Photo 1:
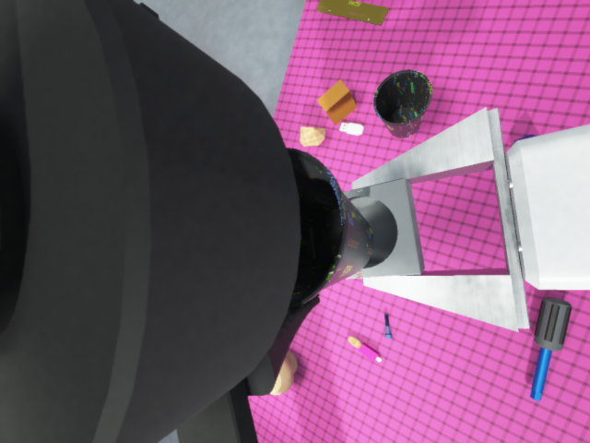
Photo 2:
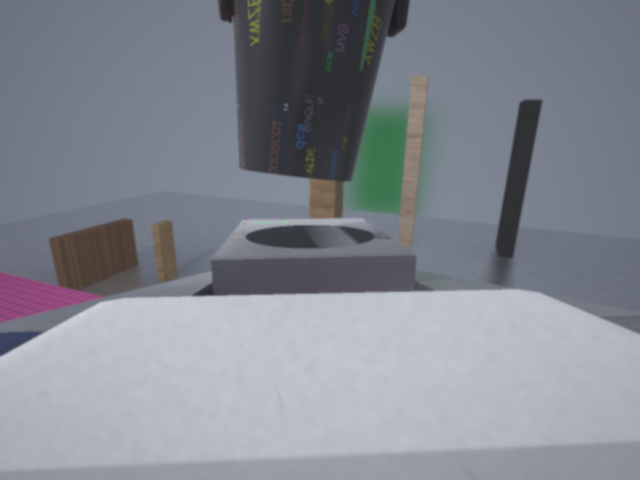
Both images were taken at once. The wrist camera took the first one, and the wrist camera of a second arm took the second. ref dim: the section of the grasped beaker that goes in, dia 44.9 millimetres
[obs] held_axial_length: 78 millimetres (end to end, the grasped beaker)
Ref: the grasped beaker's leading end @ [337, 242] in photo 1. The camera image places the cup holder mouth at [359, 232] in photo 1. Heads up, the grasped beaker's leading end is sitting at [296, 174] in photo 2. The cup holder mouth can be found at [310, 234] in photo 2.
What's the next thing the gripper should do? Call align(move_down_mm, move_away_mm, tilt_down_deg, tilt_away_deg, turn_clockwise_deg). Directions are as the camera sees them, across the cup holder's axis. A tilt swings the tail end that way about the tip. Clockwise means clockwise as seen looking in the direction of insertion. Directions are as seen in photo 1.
align(-5.6, -7.6, 7, 1, 0)
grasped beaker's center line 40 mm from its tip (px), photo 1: [310, 236]
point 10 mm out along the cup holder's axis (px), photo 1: [355, 232]
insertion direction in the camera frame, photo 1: [0.51, 0.00, 0.86]
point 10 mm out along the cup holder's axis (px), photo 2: [310, 209]
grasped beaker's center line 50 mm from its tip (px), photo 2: [309, 39]
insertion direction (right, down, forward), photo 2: [0.00, 0.98, 0.20]
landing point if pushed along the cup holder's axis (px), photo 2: [297, 231]
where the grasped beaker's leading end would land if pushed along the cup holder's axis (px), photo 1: [349, 241]
